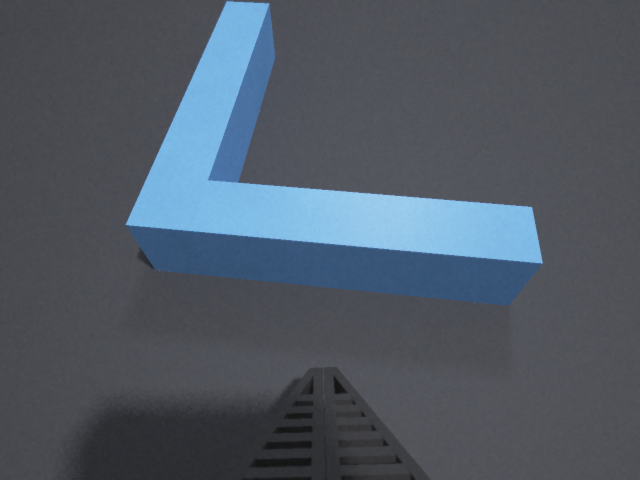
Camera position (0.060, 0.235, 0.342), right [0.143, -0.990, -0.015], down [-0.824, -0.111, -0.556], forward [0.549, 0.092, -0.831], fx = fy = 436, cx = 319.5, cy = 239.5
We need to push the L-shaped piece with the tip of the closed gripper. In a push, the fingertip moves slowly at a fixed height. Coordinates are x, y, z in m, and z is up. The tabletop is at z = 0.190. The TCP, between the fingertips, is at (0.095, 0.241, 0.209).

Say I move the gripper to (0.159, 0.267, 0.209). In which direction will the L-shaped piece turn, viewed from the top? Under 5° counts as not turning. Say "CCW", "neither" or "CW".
neither
